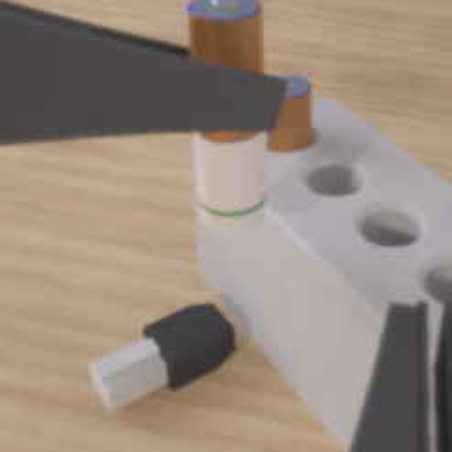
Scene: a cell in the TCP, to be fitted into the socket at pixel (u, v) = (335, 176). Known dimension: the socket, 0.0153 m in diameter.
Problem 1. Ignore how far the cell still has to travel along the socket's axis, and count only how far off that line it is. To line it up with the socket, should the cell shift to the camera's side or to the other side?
the other side
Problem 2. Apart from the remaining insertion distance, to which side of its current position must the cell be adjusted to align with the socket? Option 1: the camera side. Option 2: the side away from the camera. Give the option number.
2
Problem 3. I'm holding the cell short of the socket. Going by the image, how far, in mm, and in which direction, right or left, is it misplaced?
23.9 mm, left
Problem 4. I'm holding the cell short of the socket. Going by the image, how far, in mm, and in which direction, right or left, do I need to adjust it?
23.9 mm, right
